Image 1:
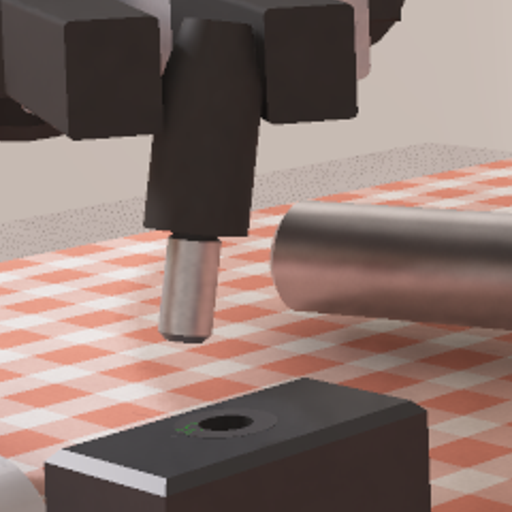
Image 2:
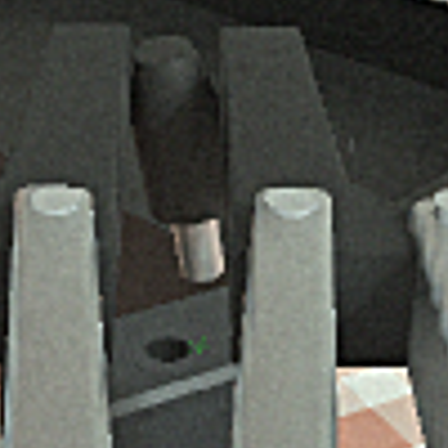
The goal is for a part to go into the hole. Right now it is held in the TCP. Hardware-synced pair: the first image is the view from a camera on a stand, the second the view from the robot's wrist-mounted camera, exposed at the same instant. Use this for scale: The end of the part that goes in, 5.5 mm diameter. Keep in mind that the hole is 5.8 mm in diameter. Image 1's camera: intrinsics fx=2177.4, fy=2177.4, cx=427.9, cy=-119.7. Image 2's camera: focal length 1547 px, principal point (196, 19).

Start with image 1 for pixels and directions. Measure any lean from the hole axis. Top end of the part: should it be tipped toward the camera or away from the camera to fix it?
toward

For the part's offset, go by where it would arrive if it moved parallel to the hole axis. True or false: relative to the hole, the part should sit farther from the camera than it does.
True

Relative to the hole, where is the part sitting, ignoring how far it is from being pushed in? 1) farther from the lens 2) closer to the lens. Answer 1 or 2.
2

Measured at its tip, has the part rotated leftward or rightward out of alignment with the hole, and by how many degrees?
Leftward, 8°

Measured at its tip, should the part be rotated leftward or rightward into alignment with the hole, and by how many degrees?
Rightward, 8°
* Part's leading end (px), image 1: (184, 340)
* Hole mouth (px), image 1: (225, 423)
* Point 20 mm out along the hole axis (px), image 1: (217, 230)
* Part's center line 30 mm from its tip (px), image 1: (215, 44)
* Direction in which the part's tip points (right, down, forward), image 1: [-0.10, 0.99, -0.11]
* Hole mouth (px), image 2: (167, 349)
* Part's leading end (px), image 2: (203, 273)
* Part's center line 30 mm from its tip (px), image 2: (165, 67)
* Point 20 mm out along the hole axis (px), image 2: (169, 210)
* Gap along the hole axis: 9.6 mm
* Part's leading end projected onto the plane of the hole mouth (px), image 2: (202, 338)
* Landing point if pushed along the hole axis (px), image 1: (187, 435)
